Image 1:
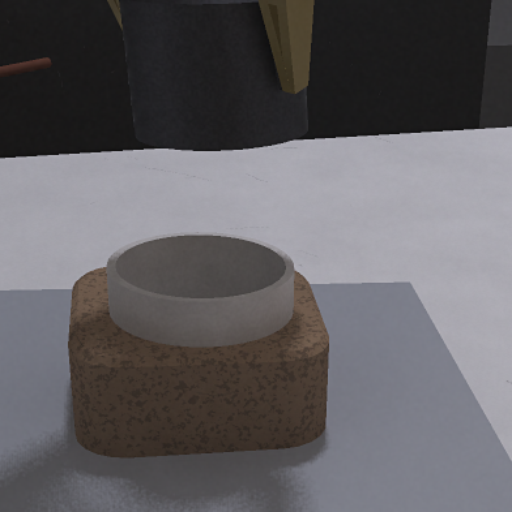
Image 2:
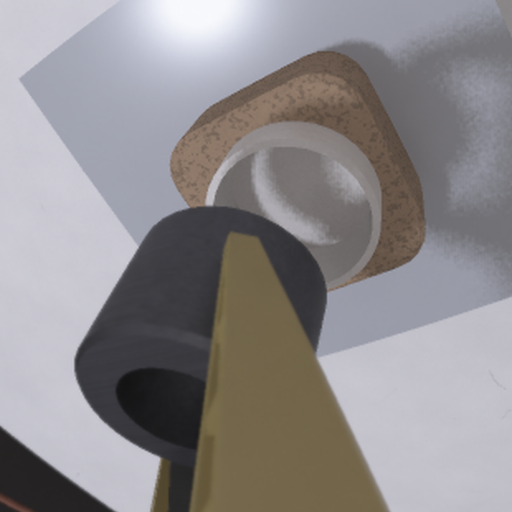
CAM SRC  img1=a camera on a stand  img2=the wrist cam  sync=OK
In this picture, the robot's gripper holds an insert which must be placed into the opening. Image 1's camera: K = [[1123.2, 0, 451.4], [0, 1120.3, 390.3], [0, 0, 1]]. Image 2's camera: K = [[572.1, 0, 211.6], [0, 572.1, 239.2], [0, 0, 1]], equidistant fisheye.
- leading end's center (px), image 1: (222, 130)
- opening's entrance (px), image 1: (202, 264)
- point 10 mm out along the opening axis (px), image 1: (201, 222)
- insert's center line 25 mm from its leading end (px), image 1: (212, 9)
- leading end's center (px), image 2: (229, 287)
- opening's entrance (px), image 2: (291, 221)
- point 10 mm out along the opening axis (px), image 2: (283, 245)
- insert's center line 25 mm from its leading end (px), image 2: (188, 391)
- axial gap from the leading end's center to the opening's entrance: 29 mm
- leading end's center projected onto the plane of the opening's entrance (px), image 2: (260, 211)
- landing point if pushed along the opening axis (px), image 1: (224, 255)

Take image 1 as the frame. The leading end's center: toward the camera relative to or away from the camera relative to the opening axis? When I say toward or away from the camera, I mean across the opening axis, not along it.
away

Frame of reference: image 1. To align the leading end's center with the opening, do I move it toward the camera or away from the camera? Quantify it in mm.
toward, 5 mm

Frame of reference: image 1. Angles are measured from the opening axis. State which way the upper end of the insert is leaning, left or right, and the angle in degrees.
Left, 4 degrees

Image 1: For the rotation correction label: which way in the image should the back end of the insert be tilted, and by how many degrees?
Right, 4°

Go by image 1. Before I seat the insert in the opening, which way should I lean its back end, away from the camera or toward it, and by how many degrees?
Toward the camera, by 3 degrees.

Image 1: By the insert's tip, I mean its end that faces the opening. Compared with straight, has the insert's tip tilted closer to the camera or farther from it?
Closer to the camera.

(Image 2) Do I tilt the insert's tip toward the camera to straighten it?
No.

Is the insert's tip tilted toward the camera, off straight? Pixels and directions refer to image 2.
Yes.
